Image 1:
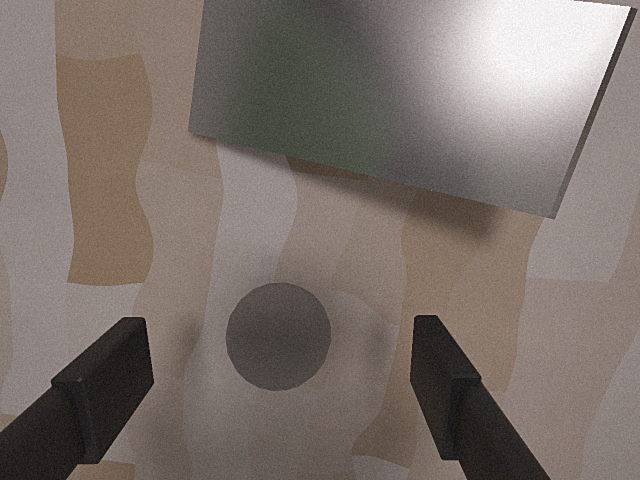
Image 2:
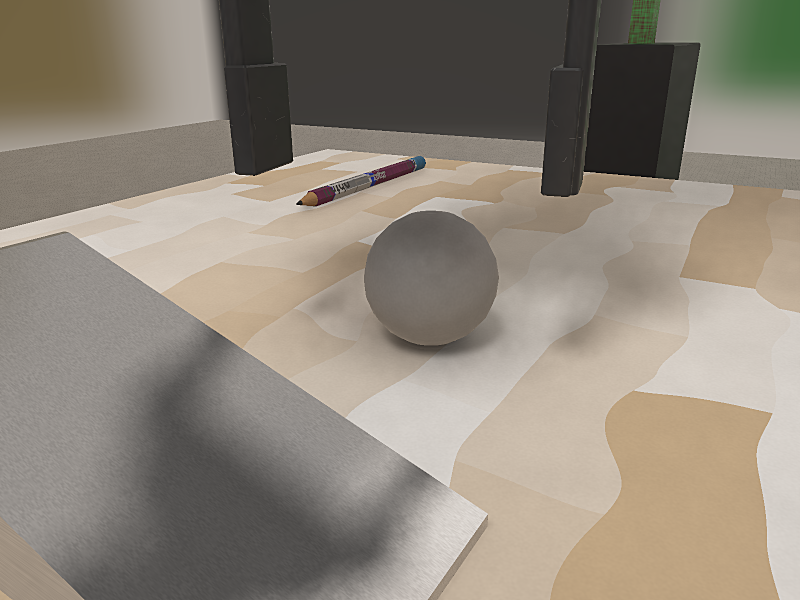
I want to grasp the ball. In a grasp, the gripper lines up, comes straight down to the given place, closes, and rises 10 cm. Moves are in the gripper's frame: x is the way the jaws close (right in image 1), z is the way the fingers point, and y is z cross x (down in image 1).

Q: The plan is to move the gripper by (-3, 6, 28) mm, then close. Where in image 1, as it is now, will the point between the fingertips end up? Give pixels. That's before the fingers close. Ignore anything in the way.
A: (280, 321)

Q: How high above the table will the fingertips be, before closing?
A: 23 mm

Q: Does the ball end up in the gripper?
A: Yes.
